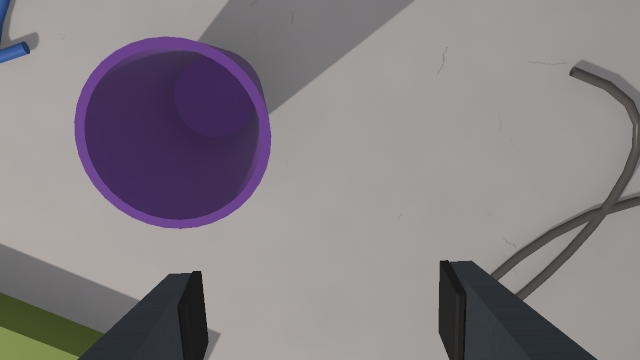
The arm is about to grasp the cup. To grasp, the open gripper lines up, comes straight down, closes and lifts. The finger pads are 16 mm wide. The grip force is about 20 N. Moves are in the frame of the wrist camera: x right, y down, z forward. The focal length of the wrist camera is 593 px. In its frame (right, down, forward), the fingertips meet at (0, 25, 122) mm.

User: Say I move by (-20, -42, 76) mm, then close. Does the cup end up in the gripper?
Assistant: No.

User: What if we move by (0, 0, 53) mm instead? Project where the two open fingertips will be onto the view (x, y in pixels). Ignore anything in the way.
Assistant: (240, 268) and (402, 261)

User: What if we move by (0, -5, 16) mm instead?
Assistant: (218, 268) and (425, 259)

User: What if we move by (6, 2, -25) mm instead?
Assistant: (210, 352) and (504, 339)

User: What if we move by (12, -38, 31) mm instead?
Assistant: (276, 135) and (462, 127)
